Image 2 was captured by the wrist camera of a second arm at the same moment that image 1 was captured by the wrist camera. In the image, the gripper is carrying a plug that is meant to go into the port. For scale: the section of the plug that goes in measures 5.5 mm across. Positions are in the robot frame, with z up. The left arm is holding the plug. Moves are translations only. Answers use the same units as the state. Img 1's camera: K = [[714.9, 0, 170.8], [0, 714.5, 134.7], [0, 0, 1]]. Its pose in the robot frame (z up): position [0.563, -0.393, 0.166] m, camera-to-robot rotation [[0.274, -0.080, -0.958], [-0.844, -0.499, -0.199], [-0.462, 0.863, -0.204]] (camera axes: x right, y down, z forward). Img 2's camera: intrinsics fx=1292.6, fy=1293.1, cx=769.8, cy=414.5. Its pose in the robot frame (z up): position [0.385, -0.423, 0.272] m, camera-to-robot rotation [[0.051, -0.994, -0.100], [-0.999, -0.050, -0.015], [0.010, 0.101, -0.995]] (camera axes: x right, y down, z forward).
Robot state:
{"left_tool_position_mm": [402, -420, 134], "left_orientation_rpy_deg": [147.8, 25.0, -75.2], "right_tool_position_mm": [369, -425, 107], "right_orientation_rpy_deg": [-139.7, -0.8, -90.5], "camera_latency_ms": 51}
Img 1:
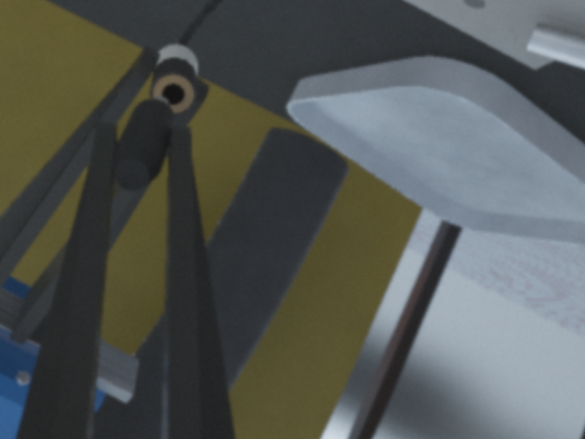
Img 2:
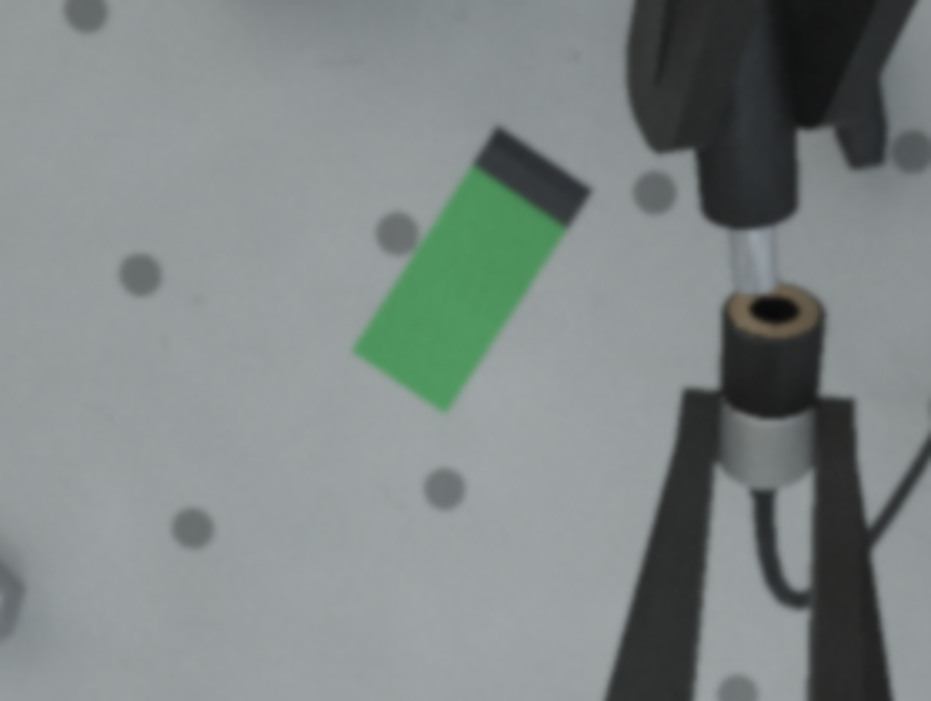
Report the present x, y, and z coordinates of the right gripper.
[369, -425, 107]
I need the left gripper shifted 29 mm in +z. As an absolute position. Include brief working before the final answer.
Now at [402, -420, 134]
Move by [0, 0, 29]
x: 402 + 0 = 402
y: -420 + 0 = -420
z: 134 + 29 = 163
=> [402, -420, 163]
